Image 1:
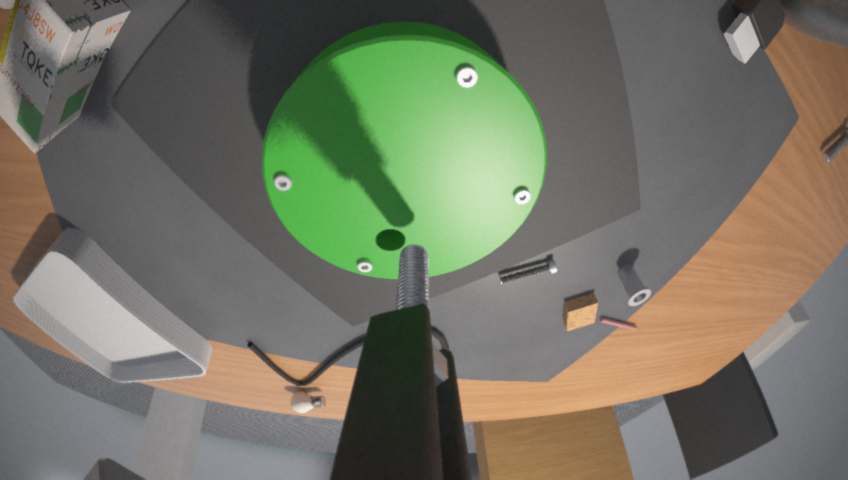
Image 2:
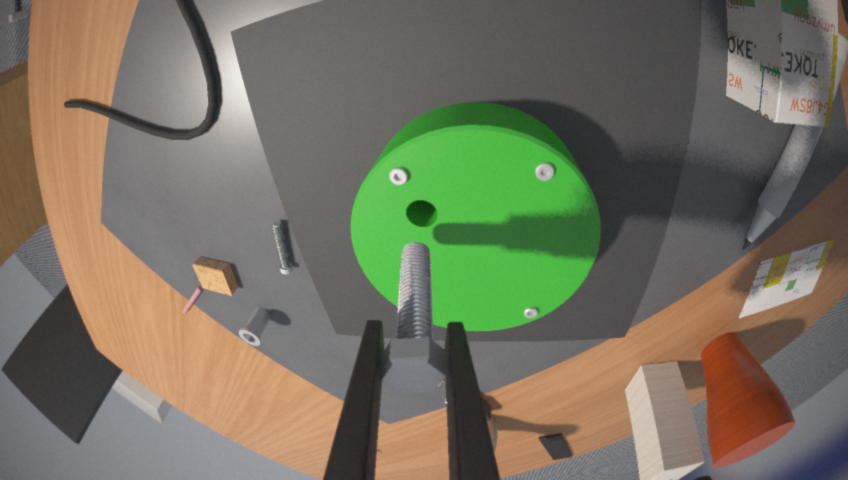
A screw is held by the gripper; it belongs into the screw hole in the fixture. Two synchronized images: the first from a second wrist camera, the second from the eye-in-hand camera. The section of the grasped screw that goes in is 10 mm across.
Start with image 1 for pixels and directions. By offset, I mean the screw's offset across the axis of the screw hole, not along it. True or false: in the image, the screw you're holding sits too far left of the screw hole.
False
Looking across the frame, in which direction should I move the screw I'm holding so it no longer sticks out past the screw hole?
To the left.
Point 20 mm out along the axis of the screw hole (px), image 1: (390, 281)
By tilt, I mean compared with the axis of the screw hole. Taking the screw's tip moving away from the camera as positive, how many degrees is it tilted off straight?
7°
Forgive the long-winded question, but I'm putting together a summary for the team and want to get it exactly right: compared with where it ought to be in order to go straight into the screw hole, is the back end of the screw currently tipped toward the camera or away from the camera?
Toward
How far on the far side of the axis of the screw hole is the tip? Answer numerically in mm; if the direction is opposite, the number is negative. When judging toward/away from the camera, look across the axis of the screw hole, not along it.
-3.0
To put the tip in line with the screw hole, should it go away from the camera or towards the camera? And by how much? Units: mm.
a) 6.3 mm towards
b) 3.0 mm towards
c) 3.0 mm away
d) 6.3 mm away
c
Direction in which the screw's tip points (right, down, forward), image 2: [0.01, -0.59, 0.80]
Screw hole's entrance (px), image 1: (390, 240)
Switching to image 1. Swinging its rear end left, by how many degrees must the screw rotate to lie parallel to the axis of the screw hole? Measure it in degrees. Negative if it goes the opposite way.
-4
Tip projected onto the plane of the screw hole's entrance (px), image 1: (412, 233)
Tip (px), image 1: (414, 255)
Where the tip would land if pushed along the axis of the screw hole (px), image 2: (420, 233)
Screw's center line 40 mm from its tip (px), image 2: (414, 348)
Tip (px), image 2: (416, 252)
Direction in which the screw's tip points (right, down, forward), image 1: [0.01, -0.59, 0.80]
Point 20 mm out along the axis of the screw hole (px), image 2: (412, 248)
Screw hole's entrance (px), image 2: (421, 213)
